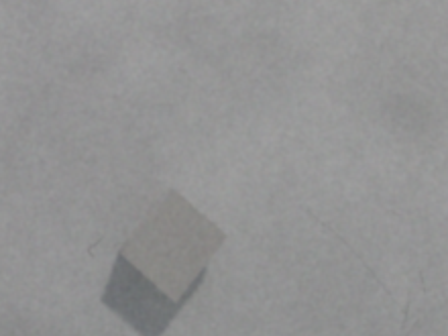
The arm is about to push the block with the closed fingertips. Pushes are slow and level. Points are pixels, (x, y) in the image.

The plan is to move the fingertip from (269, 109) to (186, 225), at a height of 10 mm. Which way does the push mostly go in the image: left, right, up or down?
down

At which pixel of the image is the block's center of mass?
(171, 242)

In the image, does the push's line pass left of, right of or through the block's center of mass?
Through it

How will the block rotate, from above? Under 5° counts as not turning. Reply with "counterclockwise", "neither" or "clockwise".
neither
